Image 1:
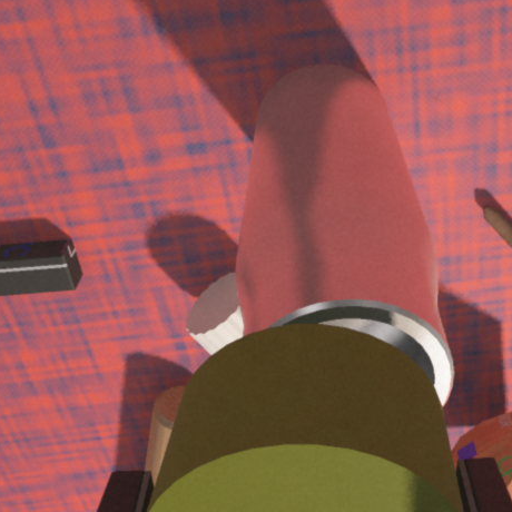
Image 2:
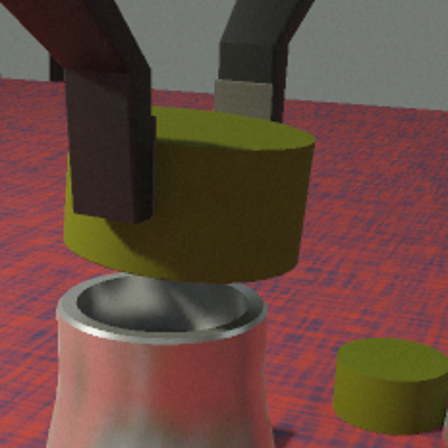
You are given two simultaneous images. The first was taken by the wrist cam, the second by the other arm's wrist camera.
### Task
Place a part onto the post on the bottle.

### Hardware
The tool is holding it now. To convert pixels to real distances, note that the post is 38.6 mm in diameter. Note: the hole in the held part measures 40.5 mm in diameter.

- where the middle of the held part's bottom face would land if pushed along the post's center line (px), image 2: [180, 291]
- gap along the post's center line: 9 mm
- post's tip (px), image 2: [162, 300]
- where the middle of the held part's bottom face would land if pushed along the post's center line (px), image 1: [310, 388]
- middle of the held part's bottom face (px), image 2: [181, 247]

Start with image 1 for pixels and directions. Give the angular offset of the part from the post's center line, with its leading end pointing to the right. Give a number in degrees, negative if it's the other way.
3

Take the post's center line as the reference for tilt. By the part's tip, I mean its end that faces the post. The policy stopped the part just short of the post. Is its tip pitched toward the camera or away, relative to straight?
Its tip is pitched away from the camera.

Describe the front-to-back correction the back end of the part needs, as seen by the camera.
Leaning away from the camera
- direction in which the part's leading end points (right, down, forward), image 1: [0.01, -0.43, 0.90]

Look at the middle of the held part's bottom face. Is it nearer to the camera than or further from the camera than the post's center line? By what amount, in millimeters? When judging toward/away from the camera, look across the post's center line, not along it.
0 mm

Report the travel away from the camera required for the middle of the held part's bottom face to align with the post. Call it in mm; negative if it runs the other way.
0
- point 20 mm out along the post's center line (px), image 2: [164, 194]
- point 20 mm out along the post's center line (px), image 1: [356, 490]
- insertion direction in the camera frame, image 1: [-0.05, -0.48, 0.88]
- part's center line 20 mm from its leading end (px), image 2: [191, 139]
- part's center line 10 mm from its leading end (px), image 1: [308, 481]
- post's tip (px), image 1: [346, 387]
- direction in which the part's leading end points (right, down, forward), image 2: [-0.09, 0.94, 0.34]
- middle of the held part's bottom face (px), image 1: [311, 428]
